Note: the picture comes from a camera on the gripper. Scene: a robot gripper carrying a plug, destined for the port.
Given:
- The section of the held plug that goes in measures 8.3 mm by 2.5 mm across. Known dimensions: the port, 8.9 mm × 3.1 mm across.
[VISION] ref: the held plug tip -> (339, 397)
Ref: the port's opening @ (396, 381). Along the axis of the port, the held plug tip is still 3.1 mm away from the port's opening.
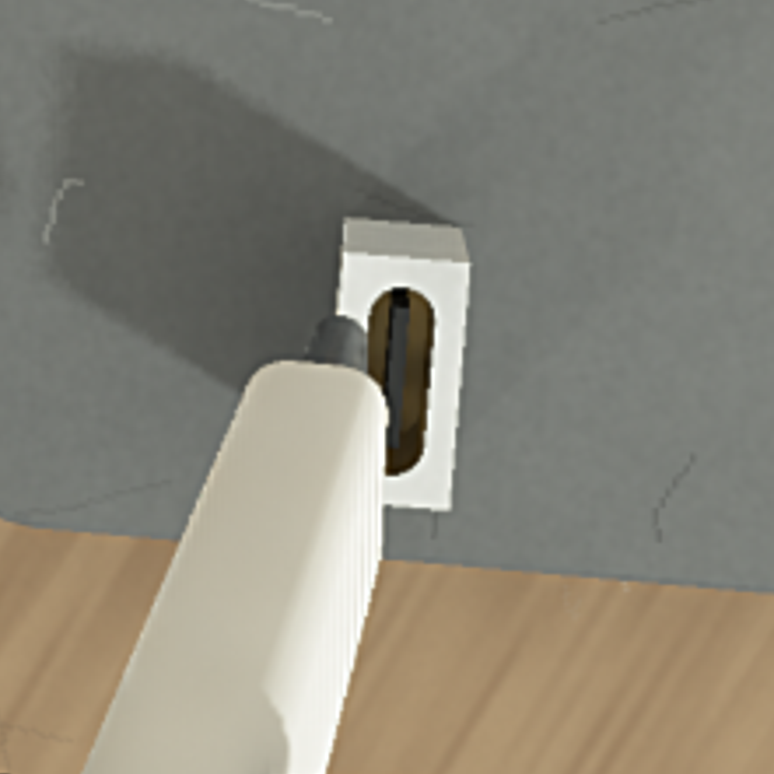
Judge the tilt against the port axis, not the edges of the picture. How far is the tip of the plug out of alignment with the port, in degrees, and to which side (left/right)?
8 degrees, right
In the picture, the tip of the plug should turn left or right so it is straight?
left
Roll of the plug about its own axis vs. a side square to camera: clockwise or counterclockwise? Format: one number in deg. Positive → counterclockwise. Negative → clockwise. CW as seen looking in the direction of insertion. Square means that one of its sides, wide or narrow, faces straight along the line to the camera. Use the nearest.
+15
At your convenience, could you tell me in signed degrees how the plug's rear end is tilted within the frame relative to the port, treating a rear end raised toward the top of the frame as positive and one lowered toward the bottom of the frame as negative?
-11°
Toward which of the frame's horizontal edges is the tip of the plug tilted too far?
Toward the top edge
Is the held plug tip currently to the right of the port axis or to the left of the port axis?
left
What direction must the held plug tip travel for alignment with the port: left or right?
right
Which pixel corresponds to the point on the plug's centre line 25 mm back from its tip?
(234, 712)
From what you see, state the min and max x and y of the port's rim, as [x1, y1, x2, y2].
[358, 287, 435, 475]
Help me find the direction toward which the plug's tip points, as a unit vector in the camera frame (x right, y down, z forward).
[0.18, -0.27, 0.95]
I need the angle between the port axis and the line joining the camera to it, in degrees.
14°
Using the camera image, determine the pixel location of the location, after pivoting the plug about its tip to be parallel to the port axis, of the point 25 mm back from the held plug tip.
(335, 580)
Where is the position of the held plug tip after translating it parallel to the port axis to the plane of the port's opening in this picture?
(339, 381)
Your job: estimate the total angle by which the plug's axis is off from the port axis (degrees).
14°
